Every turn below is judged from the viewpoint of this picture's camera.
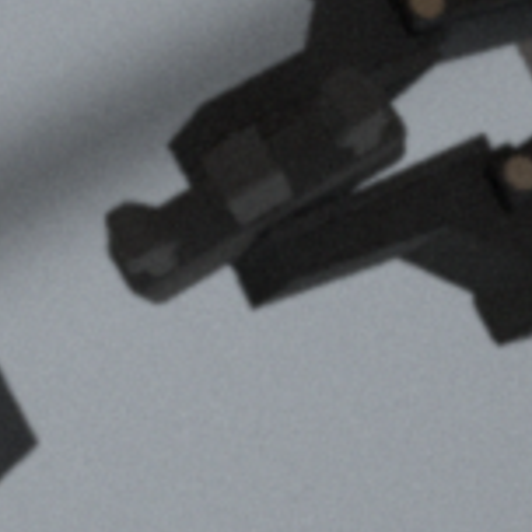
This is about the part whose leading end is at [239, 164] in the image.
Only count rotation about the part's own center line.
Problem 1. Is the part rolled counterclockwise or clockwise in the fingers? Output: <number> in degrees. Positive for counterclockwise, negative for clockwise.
+4
